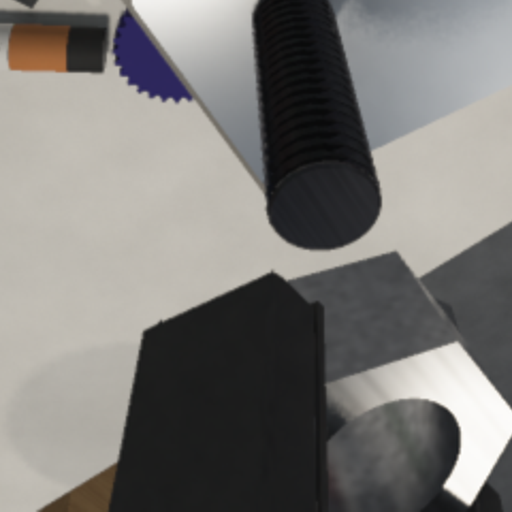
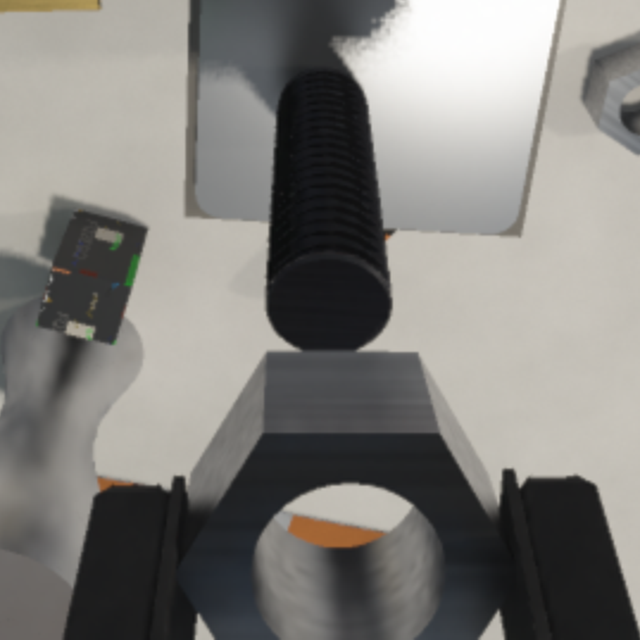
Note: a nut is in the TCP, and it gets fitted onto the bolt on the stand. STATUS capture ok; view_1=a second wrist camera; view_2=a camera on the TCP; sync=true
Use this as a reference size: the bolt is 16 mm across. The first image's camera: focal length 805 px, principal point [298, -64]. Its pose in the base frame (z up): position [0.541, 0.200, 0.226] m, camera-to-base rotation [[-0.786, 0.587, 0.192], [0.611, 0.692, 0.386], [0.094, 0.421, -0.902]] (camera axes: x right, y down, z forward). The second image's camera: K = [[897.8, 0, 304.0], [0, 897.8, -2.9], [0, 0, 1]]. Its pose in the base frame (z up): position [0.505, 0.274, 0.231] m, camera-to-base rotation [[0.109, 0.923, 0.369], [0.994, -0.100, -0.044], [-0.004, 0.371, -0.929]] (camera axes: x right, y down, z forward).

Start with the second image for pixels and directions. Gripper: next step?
Tilt the nut's back end 15° to the far side, pivoting on its leading end. Shift the nut 0.6 mm left and 2.3 mm to the near side. Then slide it straight on.
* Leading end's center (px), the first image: [334, 360]
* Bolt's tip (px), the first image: [325, 210]
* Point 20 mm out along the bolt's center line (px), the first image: [347, 341]
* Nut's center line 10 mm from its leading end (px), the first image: [370, 436]
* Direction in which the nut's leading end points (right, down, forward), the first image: [-0.32, -0.29, 0.90]
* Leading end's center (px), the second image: [339, 471]
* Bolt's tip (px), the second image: [329, 308]
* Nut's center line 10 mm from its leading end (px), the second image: [346, 543]
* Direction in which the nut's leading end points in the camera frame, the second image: [-0.02, -0.12, 0.99]
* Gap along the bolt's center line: 20.8 mm
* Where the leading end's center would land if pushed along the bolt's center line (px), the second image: [334, 323]
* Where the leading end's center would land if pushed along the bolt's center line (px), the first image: [313, 221]
